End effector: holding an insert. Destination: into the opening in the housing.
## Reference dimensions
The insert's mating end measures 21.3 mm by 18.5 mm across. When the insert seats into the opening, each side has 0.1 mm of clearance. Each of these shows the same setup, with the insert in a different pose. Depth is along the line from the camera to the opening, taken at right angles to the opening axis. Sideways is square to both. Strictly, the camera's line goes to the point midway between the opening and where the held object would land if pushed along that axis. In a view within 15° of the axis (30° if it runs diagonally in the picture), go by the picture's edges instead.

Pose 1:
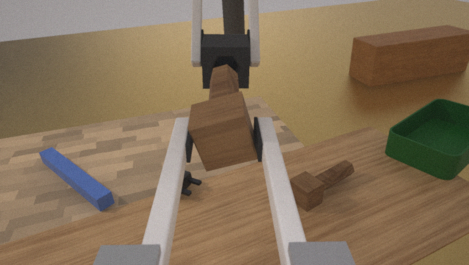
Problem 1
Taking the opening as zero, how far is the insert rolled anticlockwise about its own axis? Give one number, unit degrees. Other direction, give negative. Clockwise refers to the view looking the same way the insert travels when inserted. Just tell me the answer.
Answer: 17
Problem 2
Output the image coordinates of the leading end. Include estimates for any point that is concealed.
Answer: (223, 76)
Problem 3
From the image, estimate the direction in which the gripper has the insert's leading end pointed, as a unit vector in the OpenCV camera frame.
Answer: [-0.03, -0.54, 0.84]

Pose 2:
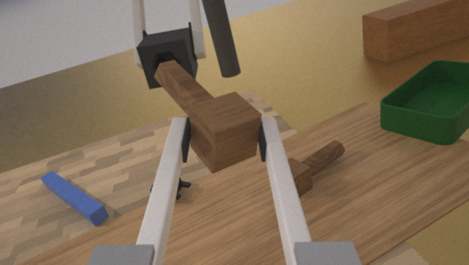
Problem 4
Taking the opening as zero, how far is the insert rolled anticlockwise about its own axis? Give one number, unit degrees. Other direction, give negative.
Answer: -10
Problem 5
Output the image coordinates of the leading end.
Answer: (167, 72)
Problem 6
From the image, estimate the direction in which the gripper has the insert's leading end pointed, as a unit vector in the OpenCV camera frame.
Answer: [-0.55, -0.55, 0.63]

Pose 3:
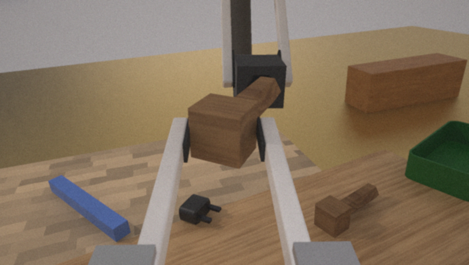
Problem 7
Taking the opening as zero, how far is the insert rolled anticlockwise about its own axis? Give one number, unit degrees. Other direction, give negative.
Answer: 0
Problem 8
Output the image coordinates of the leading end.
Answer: (267, 88)
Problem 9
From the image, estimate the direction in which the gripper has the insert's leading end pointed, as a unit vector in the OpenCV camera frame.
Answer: [0.40, -0.41, 0.82]

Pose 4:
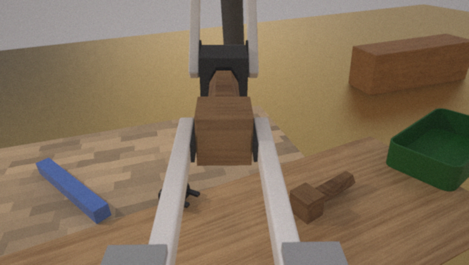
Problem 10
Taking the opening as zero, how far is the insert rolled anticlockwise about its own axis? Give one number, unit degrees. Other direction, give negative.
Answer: 0
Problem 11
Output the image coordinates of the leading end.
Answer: (223, 81)
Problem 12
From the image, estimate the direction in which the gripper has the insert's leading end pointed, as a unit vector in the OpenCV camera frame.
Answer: [-0.03, -0.49, 0.87]

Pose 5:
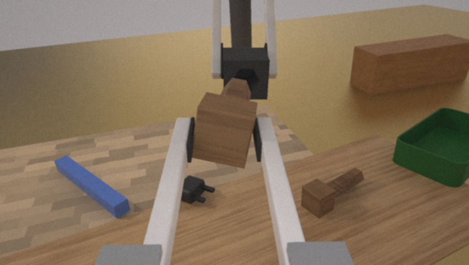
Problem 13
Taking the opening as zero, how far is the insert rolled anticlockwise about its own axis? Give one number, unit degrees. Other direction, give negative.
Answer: -9
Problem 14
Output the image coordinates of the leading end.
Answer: (237, 90)
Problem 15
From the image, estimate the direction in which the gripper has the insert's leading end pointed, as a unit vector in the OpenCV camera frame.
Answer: [0.10, -0.40, 0.91]

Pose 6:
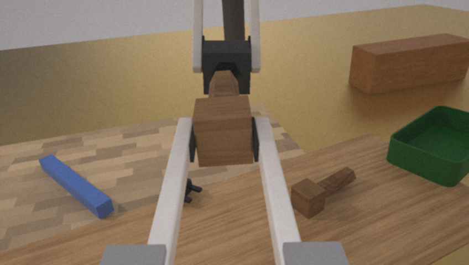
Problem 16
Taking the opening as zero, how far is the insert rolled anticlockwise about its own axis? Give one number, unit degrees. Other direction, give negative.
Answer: 4
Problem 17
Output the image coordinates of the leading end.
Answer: (223, 82)
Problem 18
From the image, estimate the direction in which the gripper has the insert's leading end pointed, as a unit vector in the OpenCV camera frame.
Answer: [-0.03, -0.49, 0.87]
